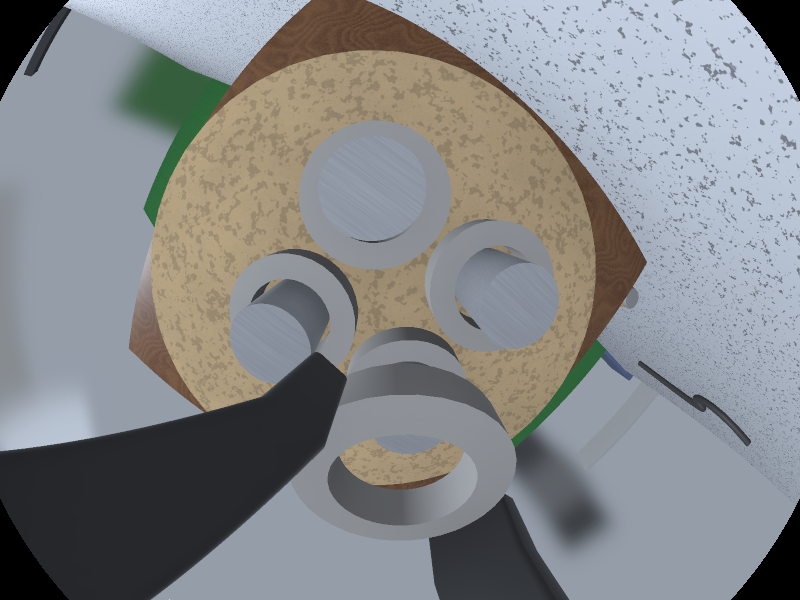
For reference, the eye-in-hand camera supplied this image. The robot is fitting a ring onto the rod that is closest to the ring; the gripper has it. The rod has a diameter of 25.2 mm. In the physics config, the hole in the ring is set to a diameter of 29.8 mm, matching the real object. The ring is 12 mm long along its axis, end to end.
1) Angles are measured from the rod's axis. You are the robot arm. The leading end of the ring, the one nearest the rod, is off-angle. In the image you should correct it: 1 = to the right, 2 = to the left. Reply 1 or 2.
2
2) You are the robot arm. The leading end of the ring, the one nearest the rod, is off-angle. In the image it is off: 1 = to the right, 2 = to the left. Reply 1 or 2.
1
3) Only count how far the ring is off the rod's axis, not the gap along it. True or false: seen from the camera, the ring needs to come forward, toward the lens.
False
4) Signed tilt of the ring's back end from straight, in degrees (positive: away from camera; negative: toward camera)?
-5.7°
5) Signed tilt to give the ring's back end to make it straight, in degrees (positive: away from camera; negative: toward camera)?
+5.7°
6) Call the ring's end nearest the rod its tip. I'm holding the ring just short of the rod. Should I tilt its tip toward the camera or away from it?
Toward the camera.
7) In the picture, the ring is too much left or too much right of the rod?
Too much left
